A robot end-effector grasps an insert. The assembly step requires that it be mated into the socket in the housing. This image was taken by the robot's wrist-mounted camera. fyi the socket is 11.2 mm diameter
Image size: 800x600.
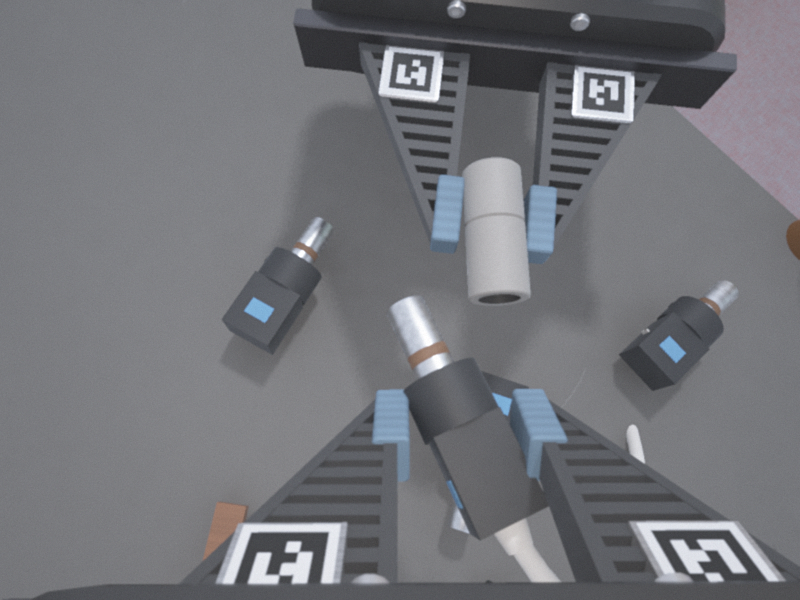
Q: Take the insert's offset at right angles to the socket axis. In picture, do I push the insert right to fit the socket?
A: Yes
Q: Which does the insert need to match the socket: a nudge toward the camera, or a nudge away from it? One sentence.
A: It needs a nudge away from the camera.
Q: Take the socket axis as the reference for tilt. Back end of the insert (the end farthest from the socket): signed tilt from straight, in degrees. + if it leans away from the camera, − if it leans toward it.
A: -4°
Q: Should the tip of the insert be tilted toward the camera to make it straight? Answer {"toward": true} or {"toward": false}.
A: {"toward": true}
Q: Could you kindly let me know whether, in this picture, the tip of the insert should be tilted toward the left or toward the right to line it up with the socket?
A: The tip should be tilted toward the right.
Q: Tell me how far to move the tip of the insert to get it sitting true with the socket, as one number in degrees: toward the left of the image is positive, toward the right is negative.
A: -24°
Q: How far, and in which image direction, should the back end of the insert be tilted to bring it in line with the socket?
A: 24° to the left
